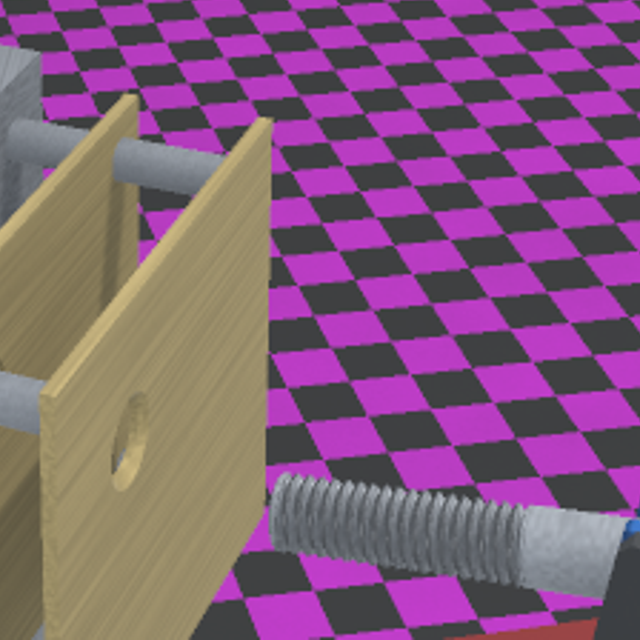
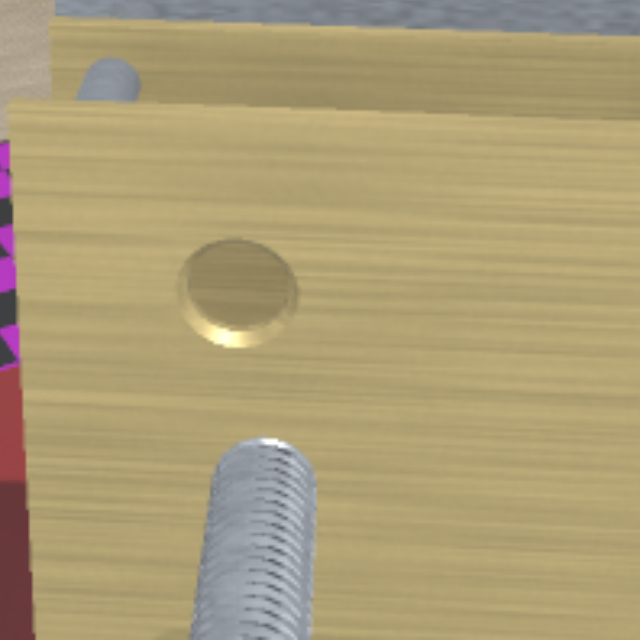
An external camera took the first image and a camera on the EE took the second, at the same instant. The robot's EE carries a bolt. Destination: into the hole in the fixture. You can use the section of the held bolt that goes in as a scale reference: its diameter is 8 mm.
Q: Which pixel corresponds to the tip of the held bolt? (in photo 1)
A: (279, 511)
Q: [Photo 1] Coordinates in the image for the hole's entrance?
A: (130, 440)
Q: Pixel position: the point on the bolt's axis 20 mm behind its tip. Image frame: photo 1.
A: (481, 539)
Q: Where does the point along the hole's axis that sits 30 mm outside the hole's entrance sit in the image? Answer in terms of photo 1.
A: (427, 512)
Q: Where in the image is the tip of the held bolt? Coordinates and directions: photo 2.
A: (264, 482)
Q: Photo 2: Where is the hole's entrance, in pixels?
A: (237, 293)
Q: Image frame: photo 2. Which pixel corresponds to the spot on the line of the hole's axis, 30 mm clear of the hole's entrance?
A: (190, 556)
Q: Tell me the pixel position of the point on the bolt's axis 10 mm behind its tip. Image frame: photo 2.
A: (256, 567)
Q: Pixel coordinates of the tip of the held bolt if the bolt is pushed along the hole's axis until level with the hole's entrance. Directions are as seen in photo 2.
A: (279, 365)
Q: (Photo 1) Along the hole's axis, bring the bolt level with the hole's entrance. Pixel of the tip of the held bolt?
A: (143, 477)
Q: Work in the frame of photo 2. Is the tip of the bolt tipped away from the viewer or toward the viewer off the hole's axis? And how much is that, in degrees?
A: away, 6.0 degrees
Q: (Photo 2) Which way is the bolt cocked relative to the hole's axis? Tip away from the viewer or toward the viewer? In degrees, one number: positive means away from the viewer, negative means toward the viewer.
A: 6.0
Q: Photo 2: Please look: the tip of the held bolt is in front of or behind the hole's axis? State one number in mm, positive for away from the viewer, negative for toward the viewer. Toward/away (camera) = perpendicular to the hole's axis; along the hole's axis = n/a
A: 6.1
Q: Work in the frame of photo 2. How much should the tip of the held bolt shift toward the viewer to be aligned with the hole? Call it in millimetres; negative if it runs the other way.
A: 6.1
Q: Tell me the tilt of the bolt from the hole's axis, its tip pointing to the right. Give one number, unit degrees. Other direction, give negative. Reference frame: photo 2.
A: -0.9
